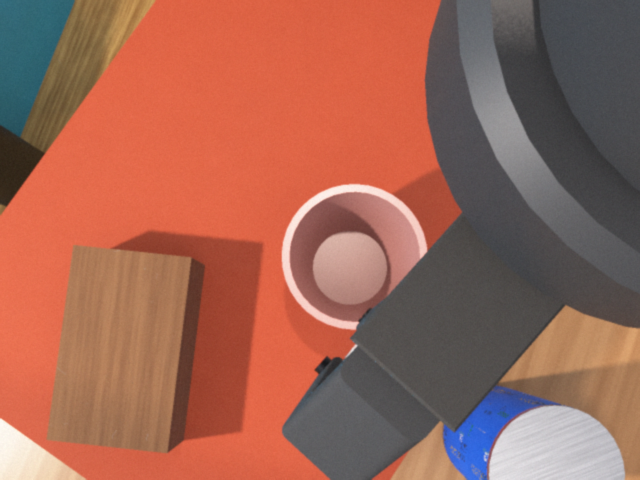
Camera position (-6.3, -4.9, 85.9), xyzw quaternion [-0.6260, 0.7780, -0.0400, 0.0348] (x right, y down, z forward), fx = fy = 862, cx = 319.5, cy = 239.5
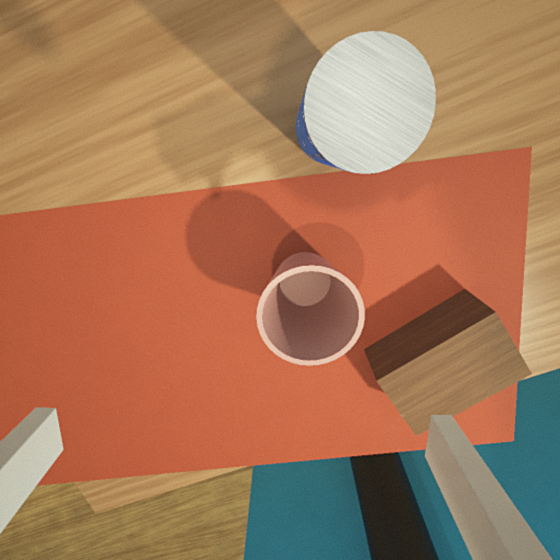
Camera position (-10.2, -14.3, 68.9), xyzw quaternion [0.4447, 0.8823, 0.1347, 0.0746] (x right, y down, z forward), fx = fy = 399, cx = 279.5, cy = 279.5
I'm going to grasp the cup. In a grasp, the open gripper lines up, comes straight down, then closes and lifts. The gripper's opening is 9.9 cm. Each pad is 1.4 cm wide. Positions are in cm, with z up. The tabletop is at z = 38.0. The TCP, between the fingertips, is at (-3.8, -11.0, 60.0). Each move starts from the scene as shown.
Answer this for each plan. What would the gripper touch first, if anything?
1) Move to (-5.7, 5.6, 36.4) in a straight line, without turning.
The cup
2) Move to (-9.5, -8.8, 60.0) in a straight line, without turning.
Nothing
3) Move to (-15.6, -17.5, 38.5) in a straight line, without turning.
The can
